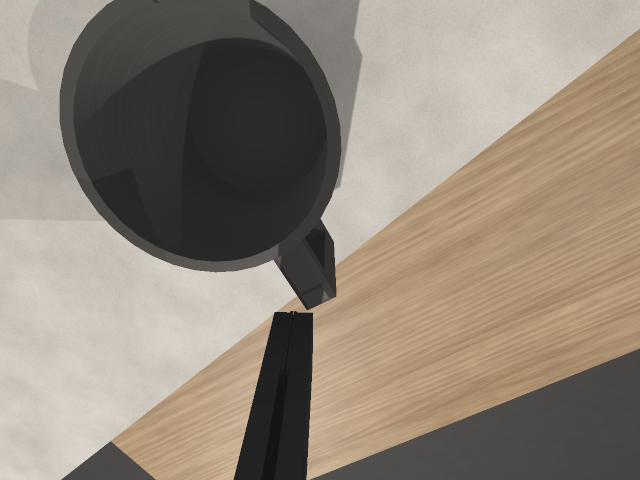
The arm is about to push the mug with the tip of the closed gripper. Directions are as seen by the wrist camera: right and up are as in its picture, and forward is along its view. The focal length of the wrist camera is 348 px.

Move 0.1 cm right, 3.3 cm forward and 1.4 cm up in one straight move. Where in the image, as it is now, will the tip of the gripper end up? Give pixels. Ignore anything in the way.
(301, 286)

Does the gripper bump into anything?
Yes

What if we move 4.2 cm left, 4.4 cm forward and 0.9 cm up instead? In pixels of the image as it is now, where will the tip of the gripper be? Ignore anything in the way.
(213, 292)
